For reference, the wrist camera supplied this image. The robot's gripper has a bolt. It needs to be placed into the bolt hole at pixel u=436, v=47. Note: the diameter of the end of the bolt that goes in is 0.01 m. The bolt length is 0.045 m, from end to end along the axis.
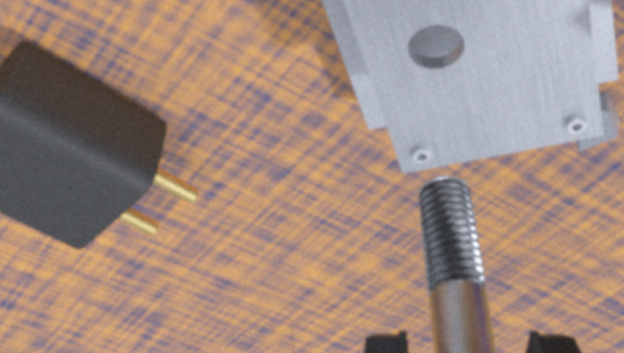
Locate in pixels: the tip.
(443, 190)
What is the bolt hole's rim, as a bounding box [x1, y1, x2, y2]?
[407, 25, 464, 68]
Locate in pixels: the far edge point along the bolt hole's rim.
(439, 68)
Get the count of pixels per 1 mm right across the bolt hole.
5.1
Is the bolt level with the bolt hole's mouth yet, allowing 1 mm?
no
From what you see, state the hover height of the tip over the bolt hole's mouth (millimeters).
23.9 mm
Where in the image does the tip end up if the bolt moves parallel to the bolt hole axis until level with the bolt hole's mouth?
(431, 102)
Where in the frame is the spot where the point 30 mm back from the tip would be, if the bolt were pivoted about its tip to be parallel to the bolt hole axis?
(464, 338)
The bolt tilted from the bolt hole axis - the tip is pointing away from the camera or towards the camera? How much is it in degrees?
towards, 4 deg
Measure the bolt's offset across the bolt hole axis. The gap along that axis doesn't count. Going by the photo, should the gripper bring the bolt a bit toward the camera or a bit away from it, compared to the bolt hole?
A bit toward the camera, 14.8 mm.
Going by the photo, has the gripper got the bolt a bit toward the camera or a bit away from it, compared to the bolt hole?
A bit away from the camera, 14.8 mm.
